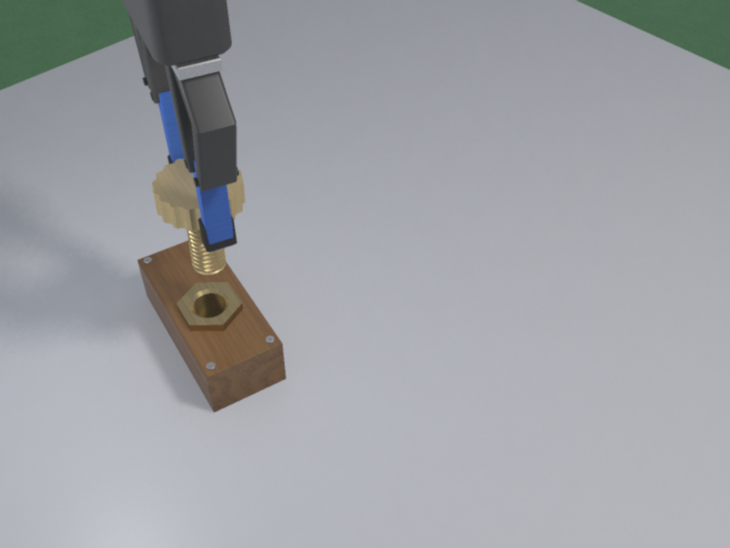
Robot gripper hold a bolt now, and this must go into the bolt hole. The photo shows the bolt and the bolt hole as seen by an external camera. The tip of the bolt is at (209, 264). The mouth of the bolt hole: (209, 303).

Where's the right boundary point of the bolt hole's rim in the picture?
(225, 300)

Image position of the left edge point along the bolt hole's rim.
(192, 306)

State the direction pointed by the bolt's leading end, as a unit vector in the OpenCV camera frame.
[-0.03, 0.72, 0.69]

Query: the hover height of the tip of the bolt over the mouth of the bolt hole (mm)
34.8

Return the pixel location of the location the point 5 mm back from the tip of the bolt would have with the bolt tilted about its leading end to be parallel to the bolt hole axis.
(208, 258)

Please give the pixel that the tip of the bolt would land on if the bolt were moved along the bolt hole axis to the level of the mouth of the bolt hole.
(216, 304)

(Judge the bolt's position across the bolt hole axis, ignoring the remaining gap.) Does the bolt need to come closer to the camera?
No.

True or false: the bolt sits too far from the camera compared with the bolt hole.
False

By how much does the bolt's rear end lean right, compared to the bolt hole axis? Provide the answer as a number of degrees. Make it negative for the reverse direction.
2
